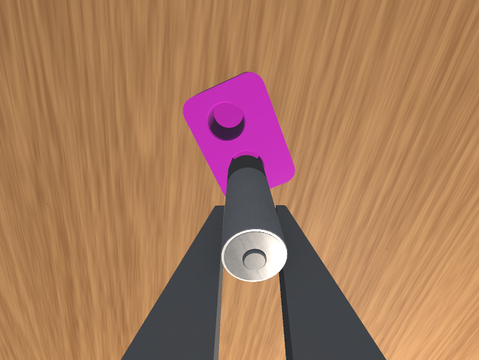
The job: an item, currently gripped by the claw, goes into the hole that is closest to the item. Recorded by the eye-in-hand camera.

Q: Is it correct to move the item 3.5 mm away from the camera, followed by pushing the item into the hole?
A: Yes. It's already straight, so go ahead.
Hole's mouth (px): [246, 167]
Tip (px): [246, 172]
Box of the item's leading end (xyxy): [228, 154, 264, 188]
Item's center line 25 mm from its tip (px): [248, 201]
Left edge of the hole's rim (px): [229, 168]
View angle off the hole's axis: 20.8°
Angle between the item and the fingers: 26.2°
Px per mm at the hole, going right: 2.2
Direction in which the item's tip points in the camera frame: [-0.04, -0.40, 0.92]
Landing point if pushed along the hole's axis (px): [245, 160]
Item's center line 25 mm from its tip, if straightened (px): [247, 202]
